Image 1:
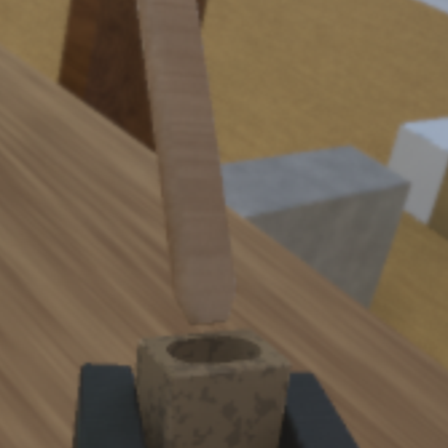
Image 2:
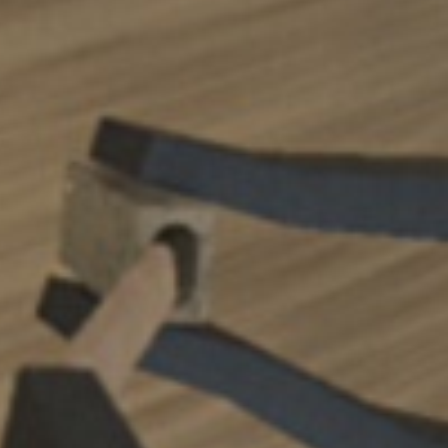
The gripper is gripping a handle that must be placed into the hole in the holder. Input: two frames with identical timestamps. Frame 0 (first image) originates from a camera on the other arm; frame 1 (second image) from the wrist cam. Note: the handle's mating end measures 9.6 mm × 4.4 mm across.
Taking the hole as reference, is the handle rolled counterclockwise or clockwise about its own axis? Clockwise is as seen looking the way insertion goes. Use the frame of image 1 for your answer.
counterclockwise

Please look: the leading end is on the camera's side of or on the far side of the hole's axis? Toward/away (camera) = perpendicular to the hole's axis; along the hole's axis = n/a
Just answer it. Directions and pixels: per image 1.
far side

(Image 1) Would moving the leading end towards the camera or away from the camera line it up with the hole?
towards

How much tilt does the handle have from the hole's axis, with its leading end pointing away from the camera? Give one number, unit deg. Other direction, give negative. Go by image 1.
-25.5

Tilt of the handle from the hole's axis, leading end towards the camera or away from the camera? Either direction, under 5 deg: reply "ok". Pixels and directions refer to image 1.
towards

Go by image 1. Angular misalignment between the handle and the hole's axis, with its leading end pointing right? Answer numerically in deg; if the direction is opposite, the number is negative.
13.2

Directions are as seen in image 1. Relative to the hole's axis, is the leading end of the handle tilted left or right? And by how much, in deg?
right, 13.2 deg
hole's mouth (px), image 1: (214, 349)
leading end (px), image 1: (208, 323)
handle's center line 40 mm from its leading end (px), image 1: (172, 43)
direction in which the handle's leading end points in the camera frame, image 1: [0.10, 0.98, -0.19]
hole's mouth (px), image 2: (173, 266)
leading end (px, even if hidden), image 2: (163, 271)
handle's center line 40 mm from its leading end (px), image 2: (114, 339)
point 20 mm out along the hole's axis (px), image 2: (222, 301)
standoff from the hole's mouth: 3 mm
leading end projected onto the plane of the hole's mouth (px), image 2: (157, 266)
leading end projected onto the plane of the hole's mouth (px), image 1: (206, 342)
